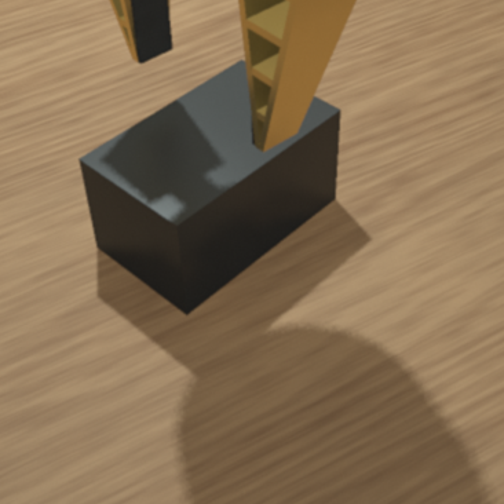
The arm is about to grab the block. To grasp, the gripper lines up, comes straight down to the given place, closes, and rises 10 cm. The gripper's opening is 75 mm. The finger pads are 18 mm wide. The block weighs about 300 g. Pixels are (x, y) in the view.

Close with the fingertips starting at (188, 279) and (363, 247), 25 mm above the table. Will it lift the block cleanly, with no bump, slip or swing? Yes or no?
No
